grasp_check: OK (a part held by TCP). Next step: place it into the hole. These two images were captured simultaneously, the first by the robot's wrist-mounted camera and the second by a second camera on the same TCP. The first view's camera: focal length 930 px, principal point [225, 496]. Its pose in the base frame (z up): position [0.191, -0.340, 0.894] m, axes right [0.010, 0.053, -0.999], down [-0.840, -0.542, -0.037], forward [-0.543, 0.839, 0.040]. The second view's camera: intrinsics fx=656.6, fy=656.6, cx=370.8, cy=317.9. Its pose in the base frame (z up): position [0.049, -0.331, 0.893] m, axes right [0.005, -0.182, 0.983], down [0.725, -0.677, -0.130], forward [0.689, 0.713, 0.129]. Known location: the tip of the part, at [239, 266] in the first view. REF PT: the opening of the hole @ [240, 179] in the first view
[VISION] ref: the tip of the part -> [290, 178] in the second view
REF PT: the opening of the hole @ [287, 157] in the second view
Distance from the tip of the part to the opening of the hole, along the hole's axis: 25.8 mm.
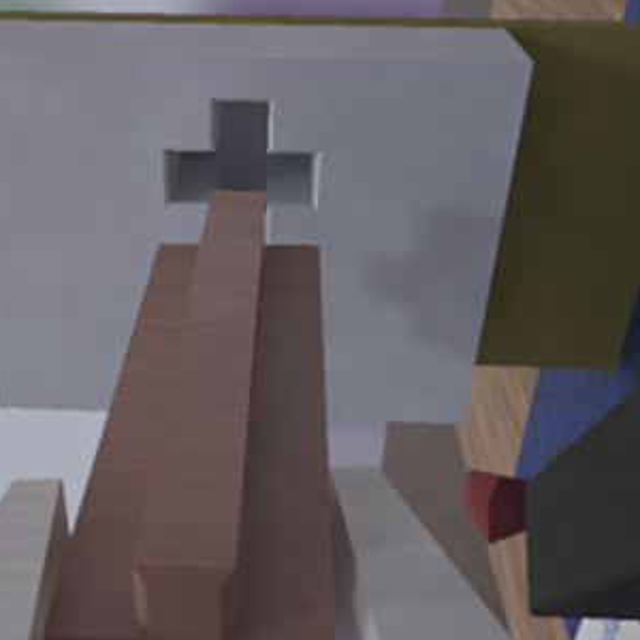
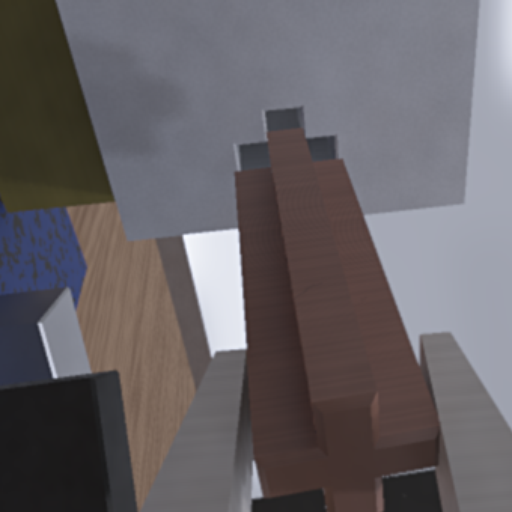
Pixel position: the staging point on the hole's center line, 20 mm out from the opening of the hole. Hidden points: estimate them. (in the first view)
[236, 219]
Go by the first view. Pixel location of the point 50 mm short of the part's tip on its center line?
[219, 426]
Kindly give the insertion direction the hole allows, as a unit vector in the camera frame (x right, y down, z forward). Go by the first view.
[0.05, -0.61, 0.79]
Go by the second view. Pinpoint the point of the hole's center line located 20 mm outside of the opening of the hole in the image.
[294, 189]
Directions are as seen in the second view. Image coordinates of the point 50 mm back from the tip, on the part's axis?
[315, 294]
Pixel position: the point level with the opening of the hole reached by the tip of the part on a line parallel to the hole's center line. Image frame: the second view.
[282, 138]
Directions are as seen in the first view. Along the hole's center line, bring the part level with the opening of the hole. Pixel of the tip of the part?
[244, 210]
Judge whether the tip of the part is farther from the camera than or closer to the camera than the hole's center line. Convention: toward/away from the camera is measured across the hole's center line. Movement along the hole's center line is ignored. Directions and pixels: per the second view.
Closer
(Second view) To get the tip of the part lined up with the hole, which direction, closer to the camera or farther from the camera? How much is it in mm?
Farther, 6.0 mm
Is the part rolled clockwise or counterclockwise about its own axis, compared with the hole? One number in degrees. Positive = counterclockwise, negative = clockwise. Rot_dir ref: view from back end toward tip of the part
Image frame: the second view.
+1
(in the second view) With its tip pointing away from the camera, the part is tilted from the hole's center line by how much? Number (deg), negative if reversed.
0
